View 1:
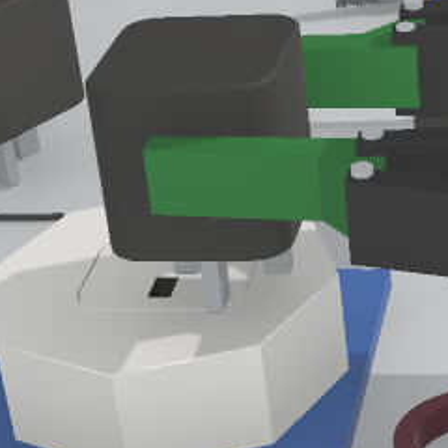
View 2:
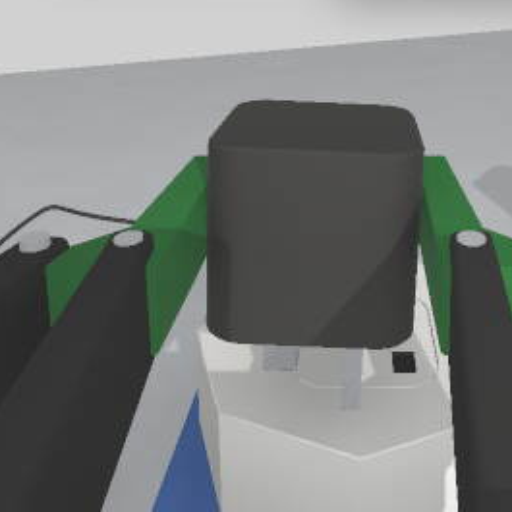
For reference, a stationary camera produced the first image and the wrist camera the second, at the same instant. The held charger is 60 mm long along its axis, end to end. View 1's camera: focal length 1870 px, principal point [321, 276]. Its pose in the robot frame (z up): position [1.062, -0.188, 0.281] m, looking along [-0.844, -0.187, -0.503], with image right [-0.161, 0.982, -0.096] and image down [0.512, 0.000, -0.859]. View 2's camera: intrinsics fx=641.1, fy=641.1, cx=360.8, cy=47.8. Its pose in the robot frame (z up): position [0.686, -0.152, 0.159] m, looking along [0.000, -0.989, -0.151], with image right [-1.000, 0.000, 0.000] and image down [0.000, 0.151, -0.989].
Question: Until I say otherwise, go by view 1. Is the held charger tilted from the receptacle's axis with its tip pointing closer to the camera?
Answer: yes
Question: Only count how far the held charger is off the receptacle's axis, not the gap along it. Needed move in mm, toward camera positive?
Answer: -17.2 mm
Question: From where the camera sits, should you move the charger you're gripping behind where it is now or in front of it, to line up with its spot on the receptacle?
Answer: Behind
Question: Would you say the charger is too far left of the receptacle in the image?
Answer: No
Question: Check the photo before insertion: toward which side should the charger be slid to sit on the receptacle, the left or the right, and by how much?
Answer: The left, 12.4 mm
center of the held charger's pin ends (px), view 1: [225, 289]
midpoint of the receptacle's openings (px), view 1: [170, 271]
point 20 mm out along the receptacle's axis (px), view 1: [158, 198]
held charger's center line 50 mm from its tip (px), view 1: [199, 92]
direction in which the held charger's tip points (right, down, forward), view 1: [0.09, 0.88, 0.46]
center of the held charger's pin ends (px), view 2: [311, 367]
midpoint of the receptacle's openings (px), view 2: [365, 335]
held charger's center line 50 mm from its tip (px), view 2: [319, 166]
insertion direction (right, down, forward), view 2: [0.00, 0.99, 0.15]
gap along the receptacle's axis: 2.6 mm
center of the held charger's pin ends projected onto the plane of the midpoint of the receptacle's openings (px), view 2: [311, 377]
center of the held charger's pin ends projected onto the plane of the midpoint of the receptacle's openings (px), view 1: [227, 299]
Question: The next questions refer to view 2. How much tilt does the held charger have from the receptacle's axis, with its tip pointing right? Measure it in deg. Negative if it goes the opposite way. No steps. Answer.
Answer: -3
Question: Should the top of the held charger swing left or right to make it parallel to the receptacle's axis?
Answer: left
